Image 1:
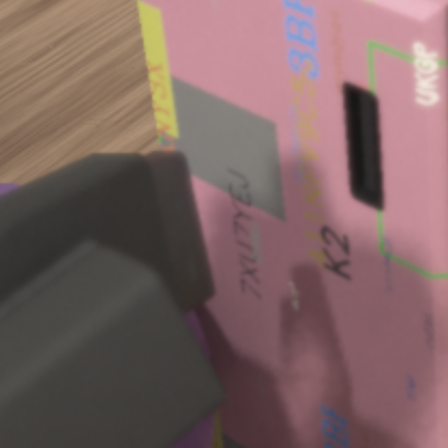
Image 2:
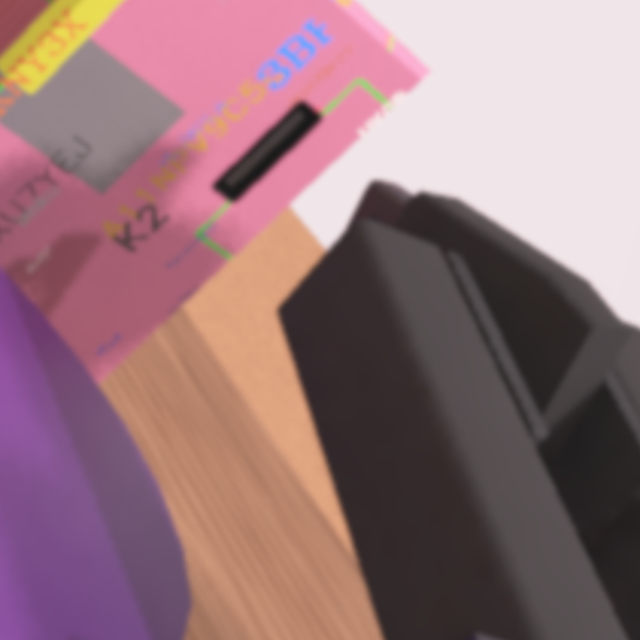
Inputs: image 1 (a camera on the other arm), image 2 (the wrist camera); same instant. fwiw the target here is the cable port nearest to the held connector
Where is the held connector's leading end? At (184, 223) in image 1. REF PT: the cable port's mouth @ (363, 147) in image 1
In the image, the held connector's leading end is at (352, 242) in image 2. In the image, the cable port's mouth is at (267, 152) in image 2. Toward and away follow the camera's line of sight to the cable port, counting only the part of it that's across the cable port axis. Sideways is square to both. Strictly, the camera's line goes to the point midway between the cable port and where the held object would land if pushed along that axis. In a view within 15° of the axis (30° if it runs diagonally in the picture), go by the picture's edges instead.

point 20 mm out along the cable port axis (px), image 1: (237, 235)
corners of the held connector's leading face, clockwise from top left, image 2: (369, 176), (399, 182), (335, 305), (305, 301)
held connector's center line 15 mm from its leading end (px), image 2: (455, 317)
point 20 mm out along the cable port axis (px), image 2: (345, 249)
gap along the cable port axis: 23.5 mm
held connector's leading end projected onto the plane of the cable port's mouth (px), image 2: (258, 127)
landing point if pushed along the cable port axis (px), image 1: (336, 122)
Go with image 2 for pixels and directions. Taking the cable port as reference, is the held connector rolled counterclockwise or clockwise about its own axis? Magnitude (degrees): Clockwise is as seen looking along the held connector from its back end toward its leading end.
17° counterclockwise
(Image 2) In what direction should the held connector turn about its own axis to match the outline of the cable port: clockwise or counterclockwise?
clockwise
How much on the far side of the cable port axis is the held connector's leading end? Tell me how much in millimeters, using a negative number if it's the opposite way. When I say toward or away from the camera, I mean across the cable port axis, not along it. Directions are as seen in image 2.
-4.3
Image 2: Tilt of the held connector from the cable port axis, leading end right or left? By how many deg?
13° left
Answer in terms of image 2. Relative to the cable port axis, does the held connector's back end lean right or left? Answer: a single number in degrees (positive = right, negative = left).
13
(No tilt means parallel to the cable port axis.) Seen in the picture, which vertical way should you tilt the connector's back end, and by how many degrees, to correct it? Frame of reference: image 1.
Down, 3°
